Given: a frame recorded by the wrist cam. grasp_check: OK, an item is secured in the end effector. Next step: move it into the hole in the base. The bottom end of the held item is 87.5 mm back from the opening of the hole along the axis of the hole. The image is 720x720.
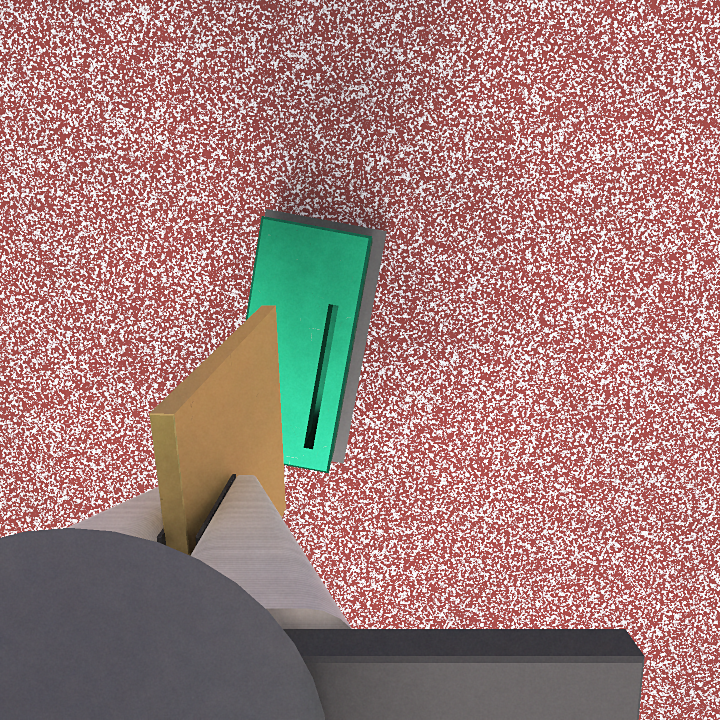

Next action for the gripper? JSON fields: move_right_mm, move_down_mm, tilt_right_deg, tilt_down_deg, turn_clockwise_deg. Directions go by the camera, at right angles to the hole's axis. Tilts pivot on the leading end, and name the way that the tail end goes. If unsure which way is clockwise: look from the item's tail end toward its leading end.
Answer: {"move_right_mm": 6.1, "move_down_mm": 4.3, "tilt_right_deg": 2, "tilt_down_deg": -10, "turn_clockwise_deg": 10}
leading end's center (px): (274, 411)
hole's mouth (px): (320, 378)
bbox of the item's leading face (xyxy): [261, 305, 286, 507]
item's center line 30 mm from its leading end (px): (251, 456)
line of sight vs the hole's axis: 11 deg
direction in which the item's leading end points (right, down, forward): [0.07, -0.31, 0.95]
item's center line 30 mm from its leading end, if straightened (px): (254, 437)
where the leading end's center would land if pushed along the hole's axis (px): (307, 368)
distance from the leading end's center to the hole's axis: 7.4 mm
